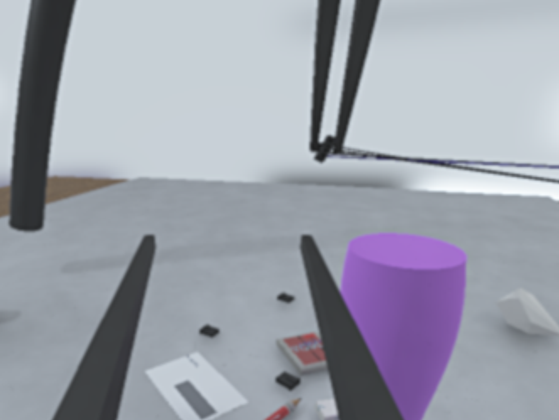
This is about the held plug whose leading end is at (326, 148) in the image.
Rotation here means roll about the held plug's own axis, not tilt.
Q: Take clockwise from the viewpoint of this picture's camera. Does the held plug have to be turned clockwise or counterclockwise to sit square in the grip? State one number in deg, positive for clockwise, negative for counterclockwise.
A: -21.2
